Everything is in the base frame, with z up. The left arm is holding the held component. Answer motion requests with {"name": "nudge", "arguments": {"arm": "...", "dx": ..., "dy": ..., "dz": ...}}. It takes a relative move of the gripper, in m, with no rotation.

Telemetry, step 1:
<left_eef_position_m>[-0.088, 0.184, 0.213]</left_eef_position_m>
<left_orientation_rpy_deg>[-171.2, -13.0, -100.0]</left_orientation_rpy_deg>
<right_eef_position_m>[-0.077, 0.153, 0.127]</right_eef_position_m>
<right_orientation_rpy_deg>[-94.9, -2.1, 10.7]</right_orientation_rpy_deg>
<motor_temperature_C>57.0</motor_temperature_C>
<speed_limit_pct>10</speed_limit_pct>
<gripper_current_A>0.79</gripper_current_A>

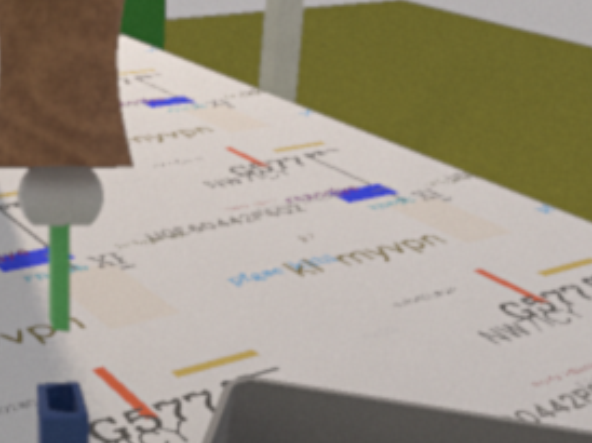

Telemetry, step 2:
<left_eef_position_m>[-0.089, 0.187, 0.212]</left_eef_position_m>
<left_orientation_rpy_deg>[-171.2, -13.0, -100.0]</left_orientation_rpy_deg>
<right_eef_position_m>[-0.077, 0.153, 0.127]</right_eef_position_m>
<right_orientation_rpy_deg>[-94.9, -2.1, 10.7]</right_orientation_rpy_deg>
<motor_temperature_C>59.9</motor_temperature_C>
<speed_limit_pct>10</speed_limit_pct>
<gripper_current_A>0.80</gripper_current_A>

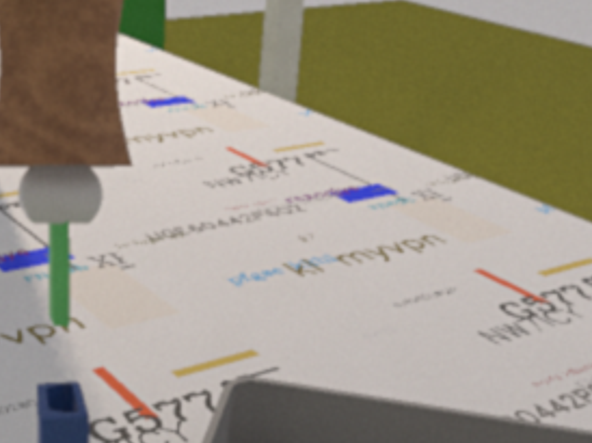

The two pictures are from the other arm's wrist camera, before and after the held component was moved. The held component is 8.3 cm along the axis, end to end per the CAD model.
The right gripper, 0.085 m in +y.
{"name": "nudge", "arguments": {"arm": "right", "dx": 0.000, "dy": 0.085, "dz": 0.000}}
